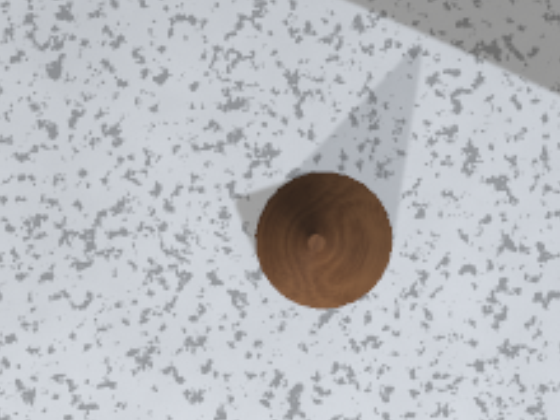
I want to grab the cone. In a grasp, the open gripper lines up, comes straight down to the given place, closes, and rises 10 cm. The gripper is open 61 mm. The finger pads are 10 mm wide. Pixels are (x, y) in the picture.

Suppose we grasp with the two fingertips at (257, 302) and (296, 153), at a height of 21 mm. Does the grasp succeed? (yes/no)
no
